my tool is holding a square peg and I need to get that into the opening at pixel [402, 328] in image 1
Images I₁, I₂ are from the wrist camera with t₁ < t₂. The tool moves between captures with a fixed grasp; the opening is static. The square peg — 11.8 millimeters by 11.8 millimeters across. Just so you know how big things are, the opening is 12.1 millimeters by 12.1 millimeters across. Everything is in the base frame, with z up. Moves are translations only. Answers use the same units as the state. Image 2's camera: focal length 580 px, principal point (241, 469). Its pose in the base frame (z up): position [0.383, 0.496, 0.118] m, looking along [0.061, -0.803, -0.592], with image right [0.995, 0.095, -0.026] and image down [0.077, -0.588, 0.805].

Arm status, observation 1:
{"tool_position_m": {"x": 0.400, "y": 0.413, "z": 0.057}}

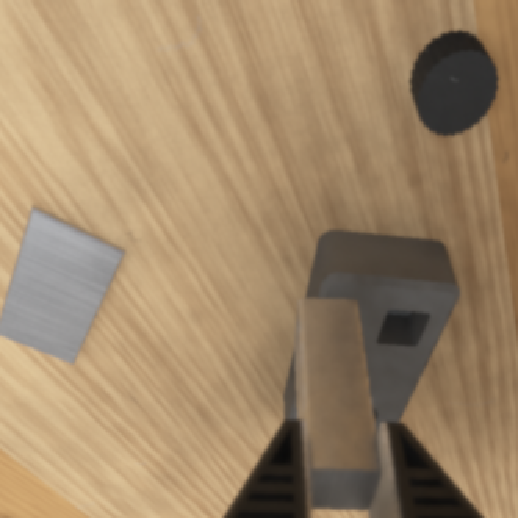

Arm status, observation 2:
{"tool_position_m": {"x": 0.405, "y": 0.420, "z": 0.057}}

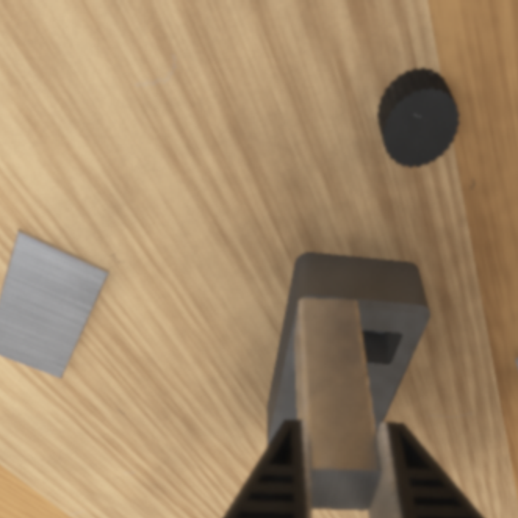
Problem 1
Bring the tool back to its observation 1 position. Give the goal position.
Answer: {"x": 0.400, "y": 0.413, "z": 0.057}
